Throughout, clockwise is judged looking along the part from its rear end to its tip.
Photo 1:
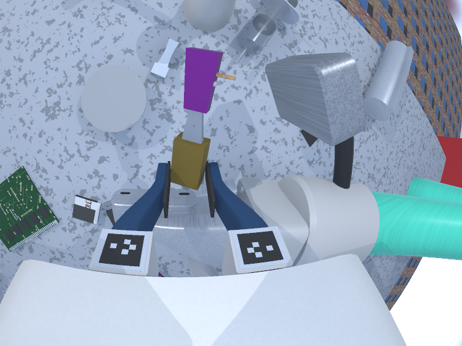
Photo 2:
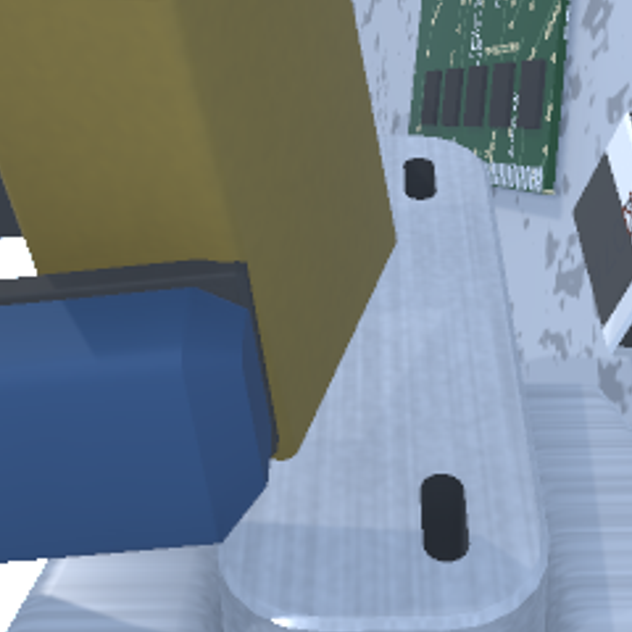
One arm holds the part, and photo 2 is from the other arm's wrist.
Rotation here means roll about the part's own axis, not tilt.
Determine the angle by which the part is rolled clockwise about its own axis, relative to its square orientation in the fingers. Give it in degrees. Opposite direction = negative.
21
